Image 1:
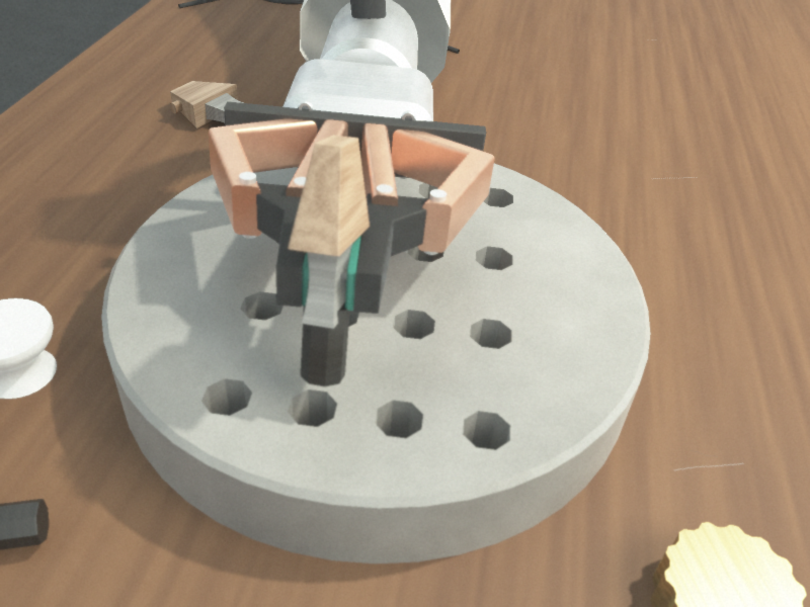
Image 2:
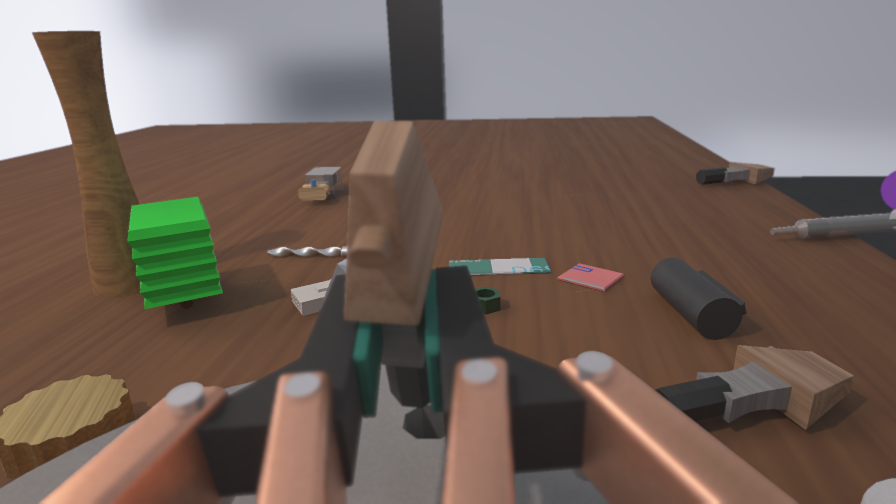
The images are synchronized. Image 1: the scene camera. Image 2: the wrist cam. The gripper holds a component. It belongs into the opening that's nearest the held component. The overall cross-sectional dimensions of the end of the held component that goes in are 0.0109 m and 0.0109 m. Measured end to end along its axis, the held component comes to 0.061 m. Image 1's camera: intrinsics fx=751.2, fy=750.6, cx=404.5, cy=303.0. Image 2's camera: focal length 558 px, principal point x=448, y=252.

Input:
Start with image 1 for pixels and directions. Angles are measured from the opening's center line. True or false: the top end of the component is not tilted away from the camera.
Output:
False
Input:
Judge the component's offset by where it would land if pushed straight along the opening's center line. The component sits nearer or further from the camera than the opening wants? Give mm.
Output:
Further, 1.3 mm.
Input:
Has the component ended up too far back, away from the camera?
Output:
Yes
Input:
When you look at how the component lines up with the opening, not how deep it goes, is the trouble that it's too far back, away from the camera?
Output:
Yes
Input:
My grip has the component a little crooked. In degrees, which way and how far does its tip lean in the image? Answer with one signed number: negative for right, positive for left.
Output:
4°
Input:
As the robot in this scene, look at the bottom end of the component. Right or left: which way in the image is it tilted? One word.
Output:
left
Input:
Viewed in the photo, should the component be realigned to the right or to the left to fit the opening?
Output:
Left
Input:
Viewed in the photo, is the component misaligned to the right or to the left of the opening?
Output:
Right
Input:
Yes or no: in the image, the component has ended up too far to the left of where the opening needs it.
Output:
No
